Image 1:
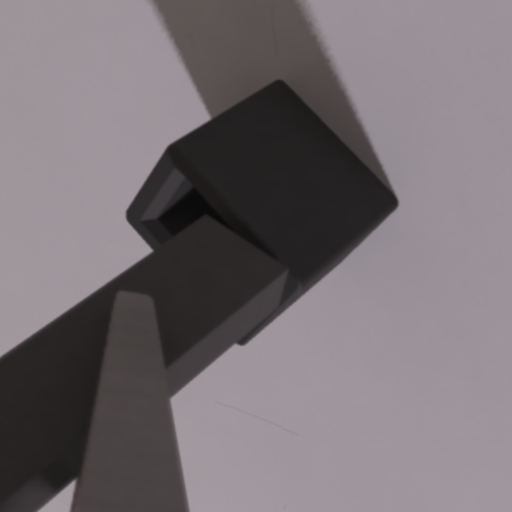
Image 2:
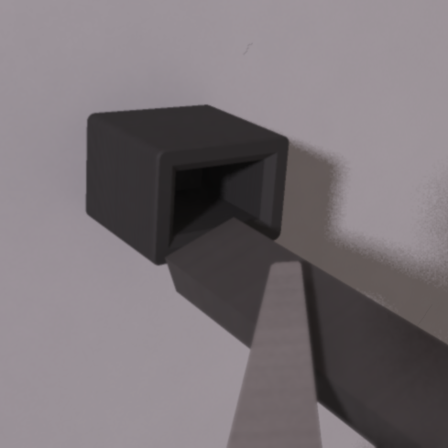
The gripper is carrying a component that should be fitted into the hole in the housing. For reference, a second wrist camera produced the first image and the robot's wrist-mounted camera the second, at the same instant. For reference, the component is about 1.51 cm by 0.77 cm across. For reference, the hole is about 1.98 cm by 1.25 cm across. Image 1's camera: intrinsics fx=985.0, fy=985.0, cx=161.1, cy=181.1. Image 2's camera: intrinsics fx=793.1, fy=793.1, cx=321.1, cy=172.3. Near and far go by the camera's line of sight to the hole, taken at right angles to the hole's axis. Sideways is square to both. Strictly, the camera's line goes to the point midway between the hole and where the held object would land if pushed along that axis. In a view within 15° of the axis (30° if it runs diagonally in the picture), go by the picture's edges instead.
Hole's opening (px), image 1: (205, 249)
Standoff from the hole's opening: 2.5 mm
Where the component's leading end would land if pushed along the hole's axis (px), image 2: (195, 247)
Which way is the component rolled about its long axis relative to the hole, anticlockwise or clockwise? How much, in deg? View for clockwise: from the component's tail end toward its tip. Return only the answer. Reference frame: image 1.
20° anticlockwise
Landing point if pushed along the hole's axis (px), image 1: (255, 249)
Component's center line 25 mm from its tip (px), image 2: (286, 309)
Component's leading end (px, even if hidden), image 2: (202, 252)
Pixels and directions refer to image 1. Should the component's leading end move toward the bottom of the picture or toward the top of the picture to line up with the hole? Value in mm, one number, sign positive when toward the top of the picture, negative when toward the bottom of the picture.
4.6
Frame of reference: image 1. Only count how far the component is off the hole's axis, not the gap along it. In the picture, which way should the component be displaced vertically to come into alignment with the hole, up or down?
Up
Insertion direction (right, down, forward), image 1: [0.66, -0.42, 0.62]
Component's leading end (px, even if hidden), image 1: (245, 257)
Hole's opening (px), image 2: (224, 199)
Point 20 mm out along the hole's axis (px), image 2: (290, 235)
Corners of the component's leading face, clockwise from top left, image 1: (213, 219), (286, 266), (278, 296), (207, 248)
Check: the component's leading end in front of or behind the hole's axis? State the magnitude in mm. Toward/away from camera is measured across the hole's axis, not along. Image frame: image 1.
9.4 mm in front
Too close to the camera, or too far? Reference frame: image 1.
Too close.
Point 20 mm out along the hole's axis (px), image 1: (116, 314)
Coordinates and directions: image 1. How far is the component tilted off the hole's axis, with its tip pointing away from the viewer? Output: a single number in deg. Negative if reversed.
1
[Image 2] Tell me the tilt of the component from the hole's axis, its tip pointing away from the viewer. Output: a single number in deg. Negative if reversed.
0
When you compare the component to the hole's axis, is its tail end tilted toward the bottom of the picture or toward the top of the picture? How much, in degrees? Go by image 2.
1° down
